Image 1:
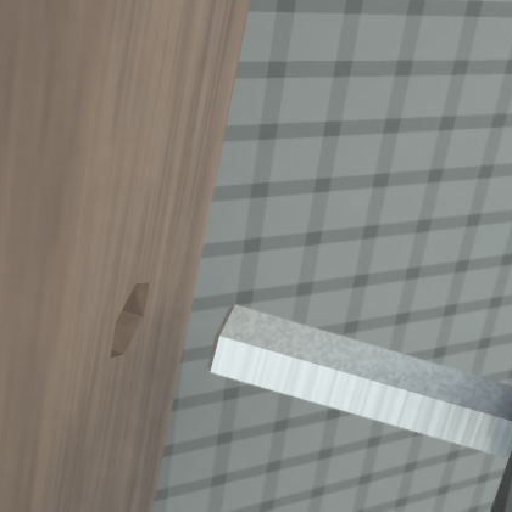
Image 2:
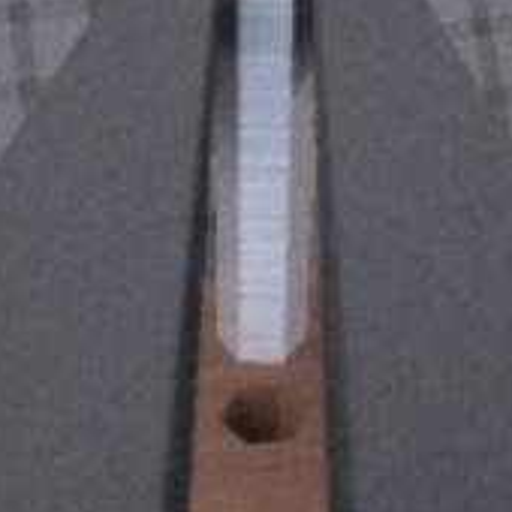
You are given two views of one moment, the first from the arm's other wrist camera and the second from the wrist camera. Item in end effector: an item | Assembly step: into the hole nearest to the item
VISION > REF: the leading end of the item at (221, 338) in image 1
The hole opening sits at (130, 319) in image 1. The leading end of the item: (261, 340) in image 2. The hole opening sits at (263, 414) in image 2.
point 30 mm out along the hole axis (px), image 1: (438, 410)
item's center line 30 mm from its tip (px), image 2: (265, 46)
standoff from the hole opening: 8.3 mm
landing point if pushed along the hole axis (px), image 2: (260, 406)
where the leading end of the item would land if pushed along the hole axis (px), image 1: (135, 312)

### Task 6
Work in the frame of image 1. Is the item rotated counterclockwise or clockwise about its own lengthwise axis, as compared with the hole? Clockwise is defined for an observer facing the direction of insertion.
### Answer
clockwise

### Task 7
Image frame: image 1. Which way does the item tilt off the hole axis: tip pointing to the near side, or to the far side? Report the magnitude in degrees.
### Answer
0 degrees

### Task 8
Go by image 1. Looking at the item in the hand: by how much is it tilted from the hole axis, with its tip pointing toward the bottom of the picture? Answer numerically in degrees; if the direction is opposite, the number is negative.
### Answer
0

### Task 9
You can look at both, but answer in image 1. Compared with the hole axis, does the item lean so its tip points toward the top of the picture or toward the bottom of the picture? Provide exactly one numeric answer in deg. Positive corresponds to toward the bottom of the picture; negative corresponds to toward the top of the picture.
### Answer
0

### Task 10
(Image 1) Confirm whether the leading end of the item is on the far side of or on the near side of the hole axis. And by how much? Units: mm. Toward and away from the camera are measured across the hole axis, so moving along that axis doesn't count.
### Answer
far side, 0.8 mm

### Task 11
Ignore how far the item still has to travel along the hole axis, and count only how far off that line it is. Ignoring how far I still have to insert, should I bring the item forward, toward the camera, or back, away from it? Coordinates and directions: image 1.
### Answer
I should bring it forward.
